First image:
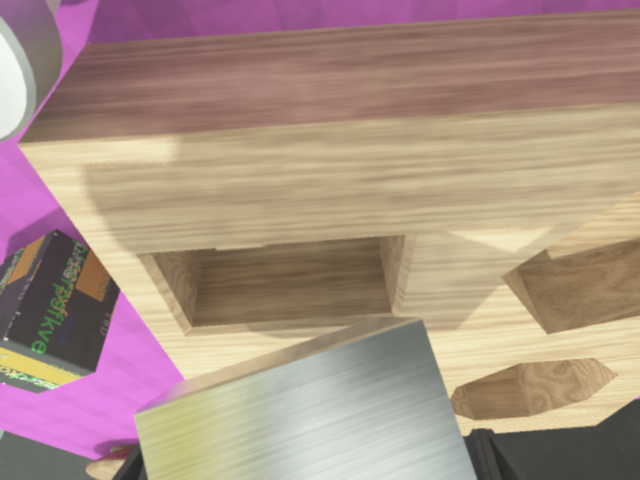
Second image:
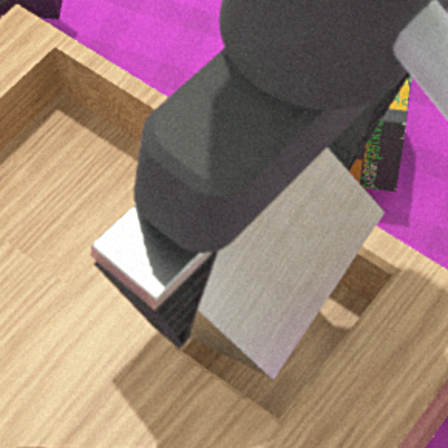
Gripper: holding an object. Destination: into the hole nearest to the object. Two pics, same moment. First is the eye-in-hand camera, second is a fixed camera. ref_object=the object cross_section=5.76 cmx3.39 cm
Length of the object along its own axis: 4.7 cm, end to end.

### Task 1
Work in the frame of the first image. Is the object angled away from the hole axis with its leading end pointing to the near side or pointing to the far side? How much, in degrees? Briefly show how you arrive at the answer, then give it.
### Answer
If it were straight, the object would be seen about 64° from end-on
It's seen about 95° from end-on
Its back end leans 95 - 64 = 31° to the far side, so its leading end points to the near side
Answer: near side, 31°

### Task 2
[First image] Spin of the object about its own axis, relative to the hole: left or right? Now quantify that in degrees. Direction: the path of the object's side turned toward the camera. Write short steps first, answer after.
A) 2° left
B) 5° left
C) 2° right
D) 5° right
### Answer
Across its leading end, its midline runs from [161, 393] to [395, 317]
Matched to the hole, that would run from [163, 392] to [396, 317]
So it's rolled about 2° right
Answer: C

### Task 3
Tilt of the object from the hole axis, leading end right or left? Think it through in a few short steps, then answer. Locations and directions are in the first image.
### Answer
Leading end at [283, 353]
20 mm back along its center line: [308, 440]
If it were straight, that would be at [283, 446]
The difference has a component of 25.8 px right
At about 4.7 px/mm, that's 25.8 / 4.7 = 5.5 mm
Its back end leans asin(5.5 / 20) = 16° that way, so its leading end points left
Answer: left

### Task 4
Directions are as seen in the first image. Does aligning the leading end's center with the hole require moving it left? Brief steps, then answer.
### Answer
Leading end at [283, 353], hole at [286, 292]
Gap along the axis ≈ 16.9 mm
Pushed straight in, it lands at [283, 292]
Its miss has a component of 2.8 px left
Scale that way ≈ 3.87 px/mm
Offset = 2.8 / 3.87 = 0.7 mm
Answer: no
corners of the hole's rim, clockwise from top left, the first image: [147, 258], [407, 240], [392, 318], [190, 333]
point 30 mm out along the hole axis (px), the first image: [287, 410]
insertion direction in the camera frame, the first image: [-0.06, -0.76, 0.65]
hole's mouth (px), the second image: [289, 309]
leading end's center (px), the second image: [292, 279]
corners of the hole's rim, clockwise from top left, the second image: [298, 212], [393, 272], [278, 416], [181, 348]
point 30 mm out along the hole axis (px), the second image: [291, 257]
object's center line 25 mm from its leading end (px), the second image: [245, 232]
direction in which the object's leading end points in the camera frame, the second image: [0.56, 0.62, 0.55]
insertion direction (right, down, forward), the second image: [0.02, 0.63, 0.78]
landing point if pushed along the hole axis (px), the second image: [290, 308]

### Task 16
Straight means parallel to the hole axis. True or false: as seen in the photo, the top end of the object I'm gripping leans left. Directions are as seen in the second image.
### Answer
True
